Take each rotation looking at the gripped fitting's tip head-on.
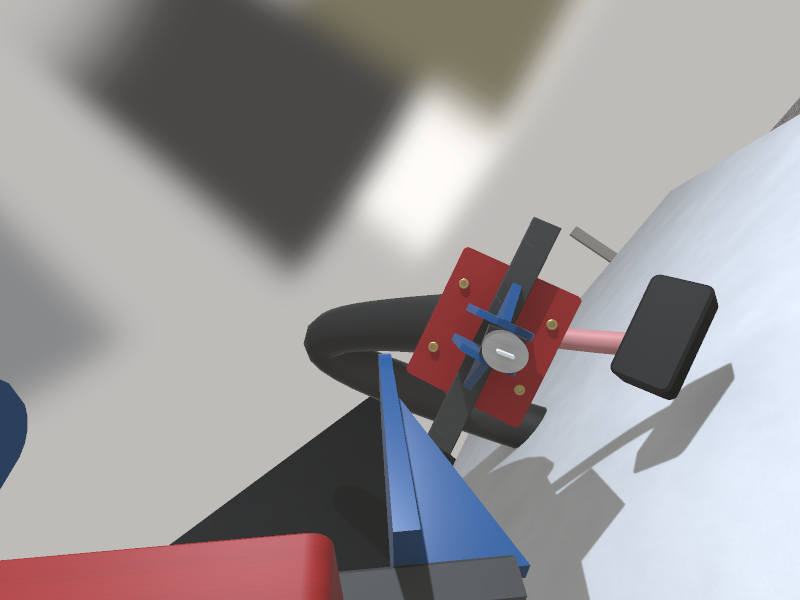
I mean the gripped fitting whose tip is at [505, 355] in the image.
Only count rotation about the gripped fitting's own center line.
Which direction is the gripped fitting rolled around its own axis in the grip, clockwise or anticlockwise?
Anticlockwise
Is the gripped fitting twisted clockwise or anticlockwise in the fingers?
Anticlockwise
